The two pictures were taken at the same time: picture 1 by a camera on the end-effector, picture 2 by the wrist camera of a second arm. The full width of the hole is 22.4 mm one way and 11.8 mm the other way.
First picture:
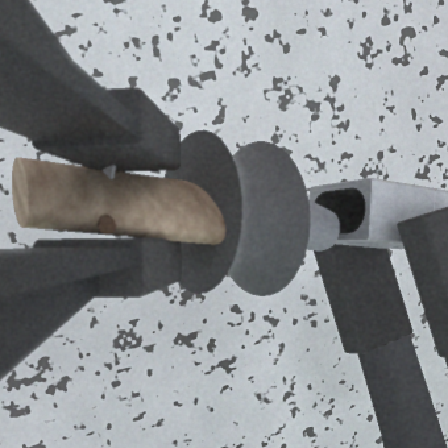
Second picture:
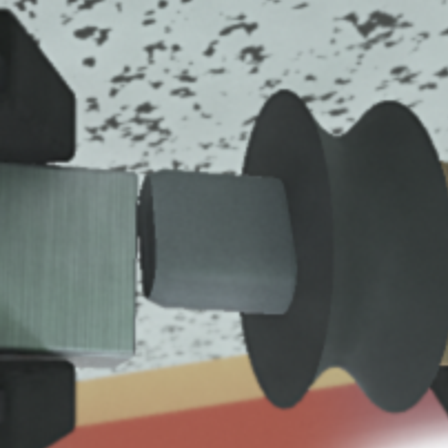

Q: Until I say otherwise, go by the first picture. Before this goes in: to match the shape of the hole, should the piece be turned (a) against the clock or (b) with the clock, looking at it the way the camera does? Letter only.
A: a

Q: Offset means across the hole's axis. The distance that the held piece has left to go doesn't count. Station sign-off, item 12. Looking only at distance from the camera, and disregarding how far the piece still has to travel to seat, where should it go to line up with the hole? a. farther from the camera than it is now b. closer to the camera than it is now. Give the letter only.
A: b

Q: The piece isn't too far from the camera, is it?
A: Yes, it is.

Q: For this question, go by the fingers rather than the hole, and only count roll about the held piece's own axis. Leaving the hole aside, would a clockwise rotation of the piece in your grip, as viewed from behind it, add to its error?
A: Yes

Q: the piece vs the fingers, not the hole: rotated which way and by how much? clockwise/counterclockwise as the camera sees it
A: clockwise, 20°

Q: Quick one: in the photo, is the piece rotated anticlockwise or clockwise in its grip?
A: It's rotated clockwise in its grip.

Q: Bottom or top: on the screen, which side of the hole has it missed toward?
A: bottom
